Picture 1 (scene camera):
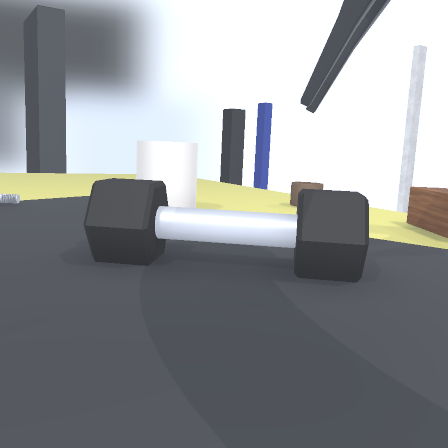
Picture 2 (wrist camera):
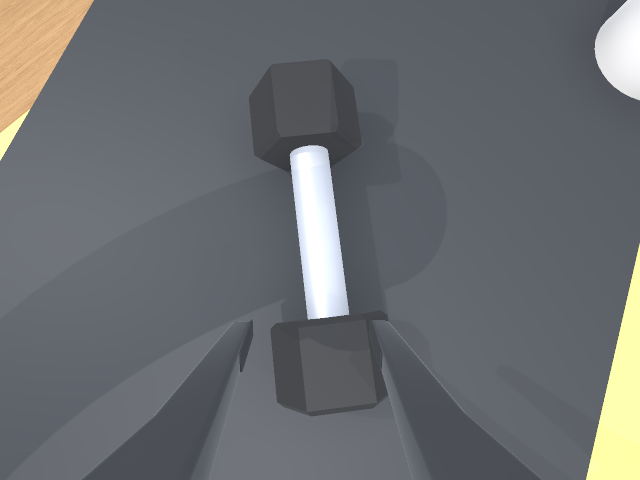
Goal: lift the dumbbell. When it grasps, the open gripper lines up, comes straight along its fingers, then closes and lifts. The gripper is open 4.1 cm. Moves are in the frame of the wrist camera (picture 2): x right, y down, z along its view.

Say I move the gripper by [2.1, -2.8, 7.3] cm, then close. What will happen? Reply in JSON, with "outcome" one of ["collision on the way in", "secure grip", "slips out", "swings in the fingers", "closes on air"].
{"outcome": "closes on air"}

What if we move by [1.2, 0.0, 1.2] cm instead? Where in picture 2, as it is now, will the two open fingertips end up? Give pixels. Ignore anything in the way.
[290, 320] and [396, 319]

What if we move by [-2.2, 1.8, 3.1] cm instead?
[215, 352] and [309, 351]

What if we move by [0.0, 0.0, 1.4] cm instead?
[259, 319] and [364, 319]

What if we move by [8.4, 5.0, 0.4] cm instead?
[485, 462] and [596, 460]

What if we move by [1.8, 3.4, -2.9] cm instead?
[300, 473] and [448, 471]

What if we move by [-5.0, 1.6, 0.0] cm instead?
[111, 371] and [228, 370]

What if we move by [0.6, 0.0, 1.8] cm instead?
[275, 317] and [376, 316]

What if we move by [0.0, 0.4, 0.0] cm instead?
[253, 339] and [368, 338]
